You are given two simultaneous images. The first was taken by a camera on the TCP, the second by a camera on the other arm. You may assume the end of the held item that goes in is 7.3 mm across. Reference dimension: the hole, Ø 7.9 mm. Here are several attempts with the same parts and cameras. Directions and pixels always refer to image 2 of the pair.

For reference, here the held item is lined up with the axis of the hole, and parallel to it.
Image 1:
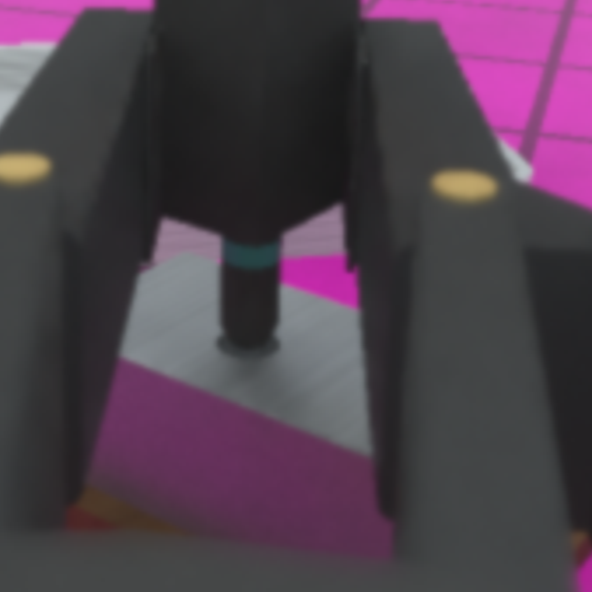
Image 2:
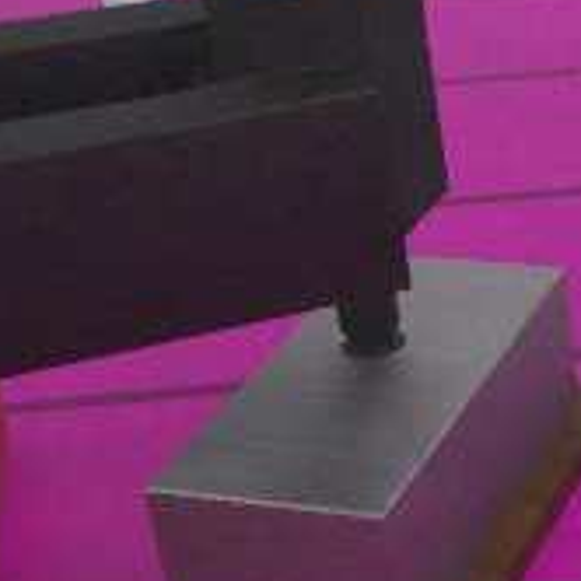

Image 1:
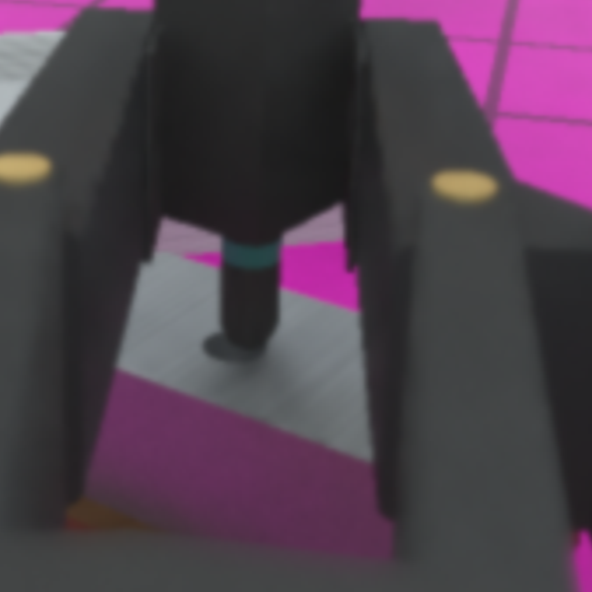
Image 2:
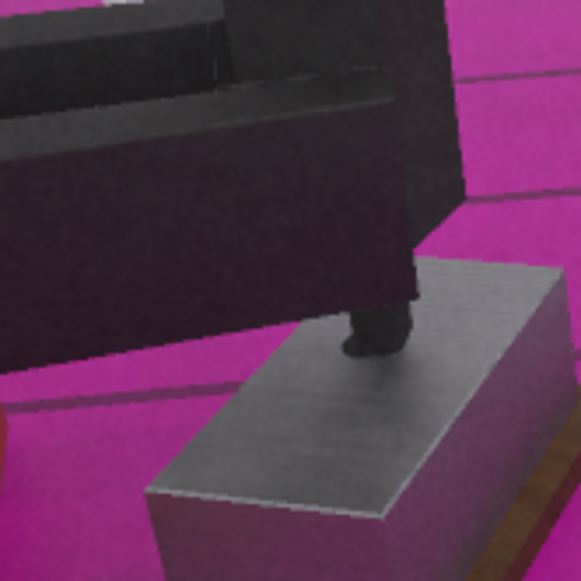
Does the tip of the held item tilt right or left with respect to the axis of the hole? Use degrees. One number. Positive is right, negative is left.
-1.2

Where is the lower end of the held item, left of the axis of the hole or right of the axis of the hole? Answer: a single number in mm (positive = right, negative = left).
1

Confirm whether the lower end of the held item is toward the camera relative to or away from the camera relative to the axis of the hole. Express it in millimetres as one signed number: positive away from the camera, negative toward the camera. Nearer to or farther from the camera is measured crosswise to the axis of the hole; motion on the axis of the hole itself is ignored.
-2

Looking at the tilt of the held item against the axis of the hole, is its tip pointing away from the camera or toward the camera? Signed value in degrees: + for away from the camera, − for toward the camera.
0.4
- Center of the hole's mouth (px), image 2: [373, 343]
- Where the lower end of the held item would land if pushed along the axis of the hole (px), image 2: [385, 347]

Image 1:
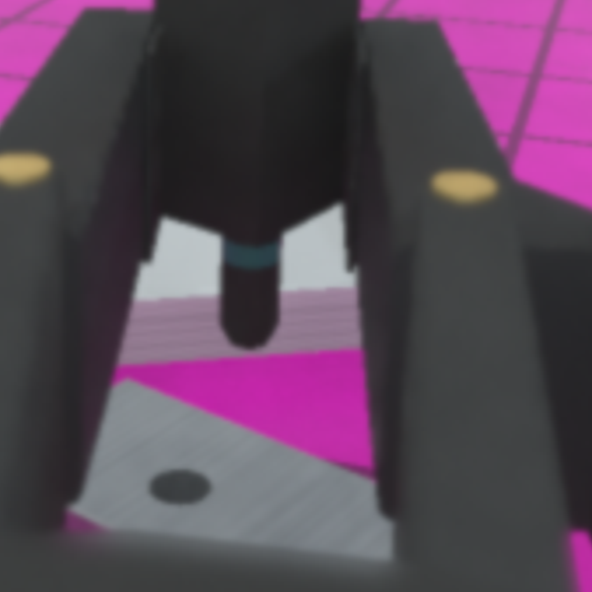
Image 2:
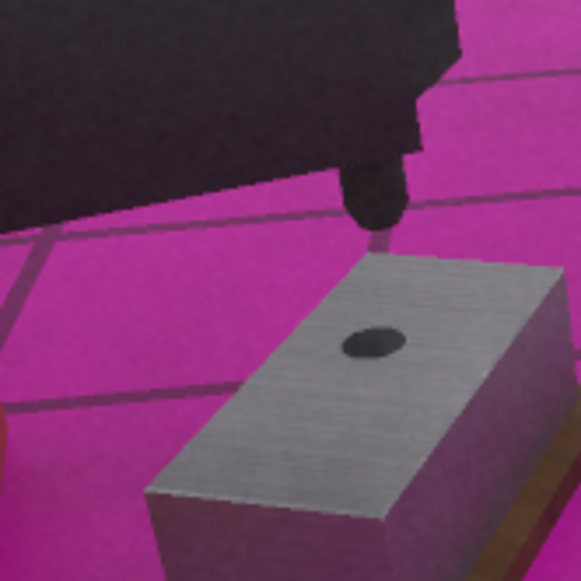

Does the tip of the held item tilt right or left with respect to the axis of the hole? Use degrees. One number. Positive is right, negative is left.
0.0

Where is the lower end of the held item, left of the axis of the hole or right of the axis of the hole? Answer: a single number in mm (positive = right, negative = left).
3

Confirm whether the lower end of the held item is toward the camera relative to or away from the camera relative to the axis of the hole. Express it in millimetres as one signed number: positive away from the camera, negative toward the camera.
-8

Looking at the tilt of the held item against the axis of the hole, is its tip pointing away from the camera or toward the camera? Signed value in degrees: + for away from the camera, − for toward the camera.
0.0
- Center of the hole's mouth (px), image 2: [373, 343]
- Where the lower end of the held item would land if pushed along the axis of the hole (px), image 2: [403, 368]
